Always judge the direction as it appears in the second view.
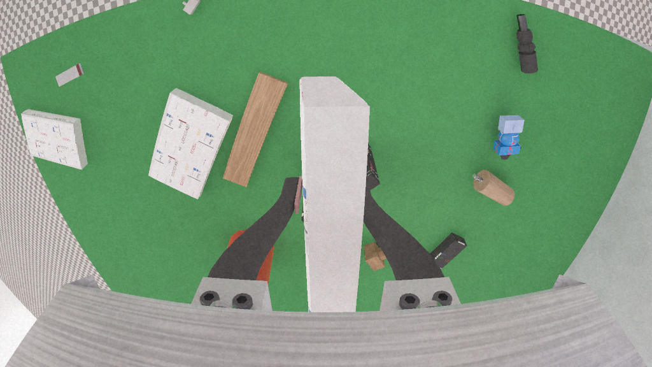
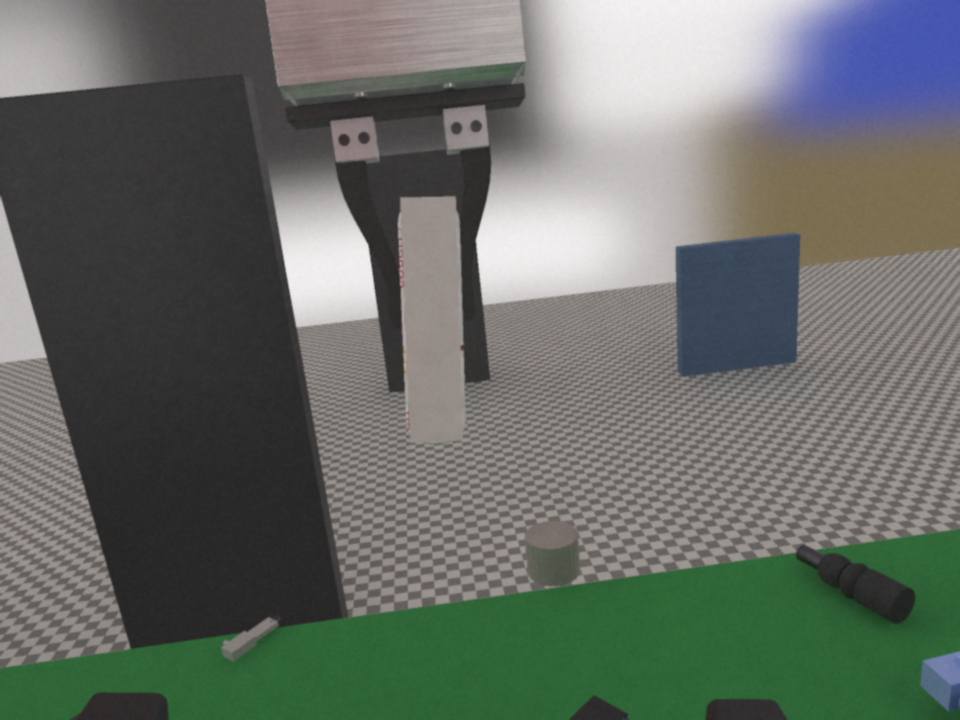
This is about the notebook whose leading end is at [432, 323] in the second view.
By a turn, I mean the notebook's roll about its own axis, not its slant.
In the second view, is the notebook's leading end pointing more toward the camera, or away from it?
toward

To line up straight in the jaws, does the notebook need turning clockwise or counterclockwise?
counterclockwise
